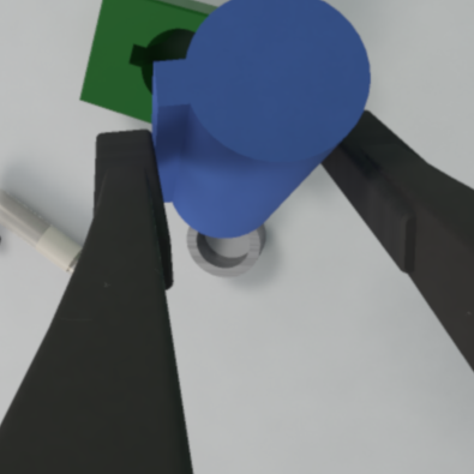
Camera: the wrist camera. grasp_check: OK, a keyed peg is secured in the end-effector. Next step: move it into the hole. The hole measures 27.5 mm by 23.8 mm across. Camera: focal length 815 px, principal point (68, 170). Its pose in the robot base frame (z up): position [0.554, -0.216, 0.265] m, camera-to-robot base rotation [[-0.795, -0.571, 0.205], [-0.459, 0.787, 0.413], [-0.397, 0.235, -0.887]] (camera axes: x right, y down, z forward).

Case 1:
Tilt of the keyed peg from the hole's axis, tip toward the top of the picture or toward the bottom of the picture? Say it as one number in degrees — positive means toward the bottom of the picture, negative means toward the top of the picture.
27
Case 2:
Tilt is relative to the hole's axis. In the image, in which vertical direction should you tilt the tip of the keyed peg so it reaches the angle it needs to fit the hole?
Up
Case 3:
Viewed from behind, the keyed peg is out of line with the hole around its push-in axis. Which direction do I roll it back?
Clockwise
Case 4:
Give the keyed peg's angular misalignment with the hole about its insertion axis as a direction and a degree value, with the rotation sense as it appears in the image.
anticlockwise 24 deg
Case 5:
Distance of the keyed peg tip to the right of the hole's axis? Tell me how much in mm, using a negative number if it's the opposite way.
31
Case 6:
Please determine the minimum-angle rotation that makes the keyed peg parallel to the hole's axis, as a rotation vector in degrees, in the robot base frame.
[-32, 0, 0]
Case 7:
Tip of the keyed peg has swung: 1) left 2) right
1
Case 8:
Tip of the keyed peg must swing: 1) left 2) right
2
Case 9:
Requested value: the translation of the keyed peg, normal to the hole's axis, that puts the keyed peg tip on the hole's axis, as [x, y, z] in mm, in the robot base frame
[34.1, 3.0, 0.0]
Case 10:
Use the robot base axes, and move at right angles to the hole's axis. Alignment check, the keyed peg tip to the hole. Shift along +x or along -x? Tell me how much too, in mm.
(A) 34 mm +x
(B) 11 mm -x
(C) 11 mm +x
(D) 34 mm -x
A
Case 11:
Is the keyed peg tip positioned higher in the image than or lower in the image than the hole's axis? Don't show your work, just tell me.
Lower
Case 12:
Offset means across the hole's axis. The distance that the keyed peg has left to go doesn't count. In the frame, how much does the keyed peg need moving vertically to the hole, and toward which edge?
14 mm, toward the top edge
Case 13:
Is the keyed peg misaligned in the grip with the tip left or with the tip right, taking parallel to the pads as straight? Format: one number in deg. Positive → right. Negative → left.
0
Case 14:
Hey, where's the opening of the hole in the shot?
(178, 68)
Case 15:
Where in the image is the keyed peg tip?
(223, 184)
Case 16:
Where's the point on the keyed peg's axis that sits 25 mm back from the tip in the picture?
(236, 157)
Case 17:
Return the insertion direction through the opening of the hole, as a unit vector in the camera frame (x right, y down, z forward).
[0.40, -0.23, 0.89]
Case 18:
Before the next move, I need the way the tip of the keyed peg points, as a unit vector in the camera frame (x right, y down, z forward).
[0.09, 0.21, 0.97]
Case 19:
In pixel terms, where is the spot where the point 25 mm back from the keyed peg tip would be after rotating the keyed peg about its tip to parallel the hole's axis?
(193, 217)
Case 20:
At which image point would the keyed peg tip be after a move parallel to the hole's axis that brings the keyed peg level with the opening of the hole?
(279, 123)
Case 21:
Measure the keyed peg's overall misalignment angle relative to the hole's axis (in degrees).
32
